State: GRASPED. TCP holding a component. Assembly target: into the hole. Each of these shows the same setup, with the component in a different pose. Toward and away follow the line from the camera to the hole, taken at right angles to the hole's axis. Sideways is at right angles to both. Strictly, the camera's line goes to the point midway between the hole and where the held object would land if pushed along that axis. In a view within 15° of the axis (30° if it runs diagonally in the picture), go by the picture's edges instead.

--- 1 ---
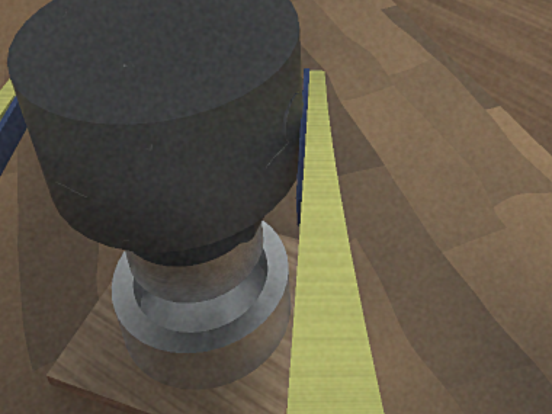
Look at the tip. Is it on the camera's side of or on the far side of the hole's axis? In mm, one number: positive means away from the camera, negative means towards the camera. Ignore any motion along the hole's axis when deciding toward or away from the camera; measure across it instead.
0.2

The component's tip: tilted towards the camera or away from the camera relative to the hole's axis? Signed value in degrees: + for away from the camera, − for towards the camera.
0

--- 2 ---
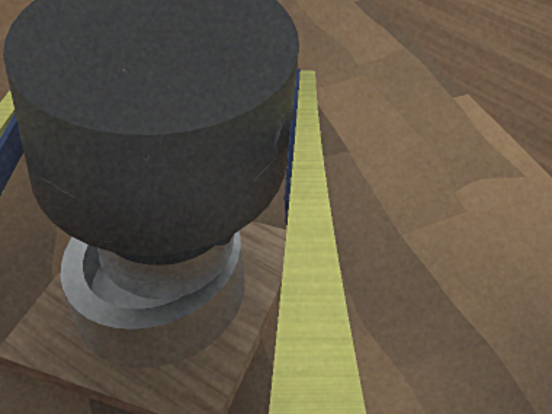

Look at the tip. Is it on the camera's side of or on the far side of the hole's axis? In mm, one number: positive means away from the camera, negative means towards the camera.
-2.0

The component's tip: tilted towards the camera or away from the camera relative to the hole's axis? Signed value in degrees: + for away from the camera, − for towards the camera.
5

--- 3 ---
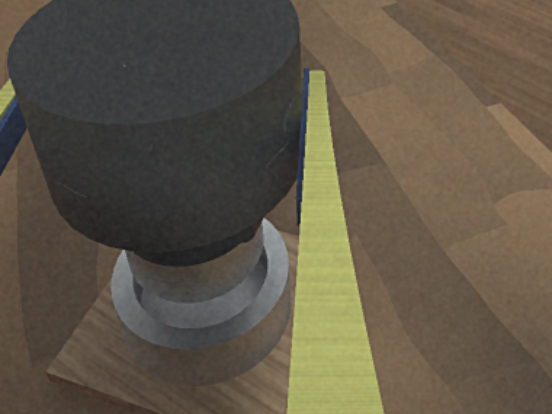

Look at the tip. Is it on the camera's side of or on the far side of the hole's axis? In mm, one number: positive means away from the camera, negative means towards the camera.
0.0

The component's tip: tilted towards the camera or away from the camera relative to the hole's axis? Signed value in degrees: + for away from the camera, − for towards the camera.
0

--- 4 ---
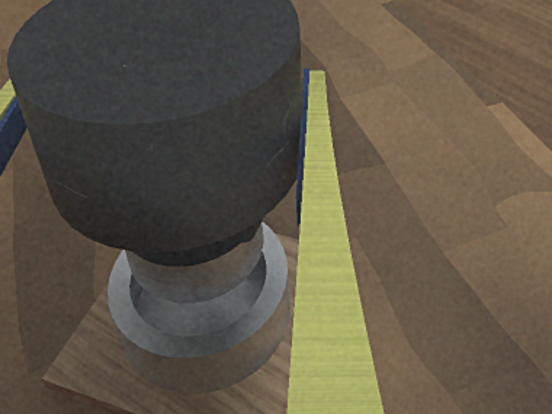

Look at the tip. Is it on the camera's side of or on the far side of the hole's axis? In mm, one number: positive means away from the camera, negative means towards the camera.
2.1

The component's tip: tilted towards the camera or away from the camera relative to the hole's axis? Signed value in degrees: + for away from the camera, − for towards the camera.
-1

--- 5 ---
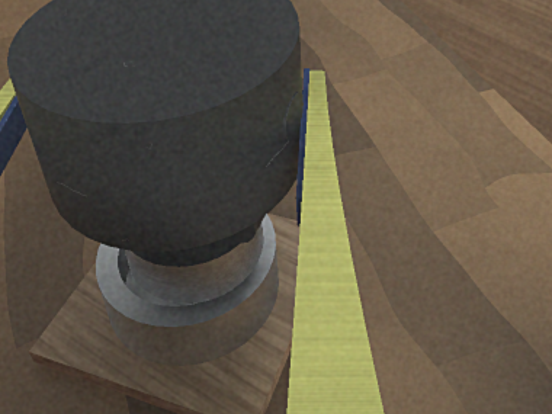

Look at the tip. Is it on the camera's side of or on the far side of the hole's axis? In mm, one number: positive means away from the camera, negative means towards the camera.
-2.5

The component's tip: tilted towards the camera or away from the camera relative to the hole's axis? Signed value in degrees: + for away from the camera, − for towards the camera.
0

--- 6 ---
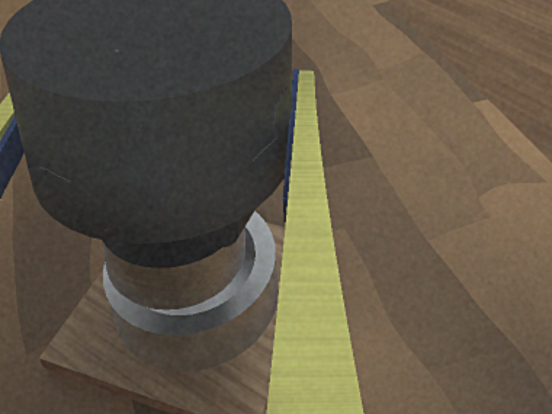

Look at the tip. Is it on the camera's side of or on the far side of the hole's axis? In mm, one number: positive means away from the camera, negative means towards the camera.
-7.2

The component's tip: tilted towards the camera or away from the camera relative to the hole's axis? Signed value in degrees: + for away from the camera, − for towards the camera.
-4

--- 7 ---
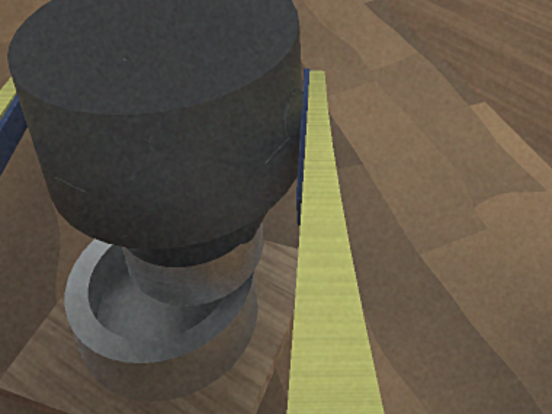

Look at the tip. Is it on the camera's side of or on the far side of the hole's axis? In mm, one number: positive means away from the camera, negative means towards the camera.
2.4

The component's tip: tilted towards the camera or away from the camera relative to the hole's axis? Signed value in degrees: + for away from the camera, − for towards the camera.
-2

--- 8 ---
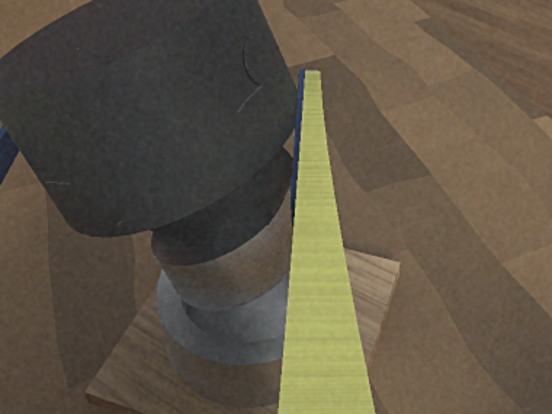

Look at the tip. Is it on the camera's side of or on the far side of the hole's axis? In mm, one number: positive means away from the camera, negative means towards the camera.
1.6

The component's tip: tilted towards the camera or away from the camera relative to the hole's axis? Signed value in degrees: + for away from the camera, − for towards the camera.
-11
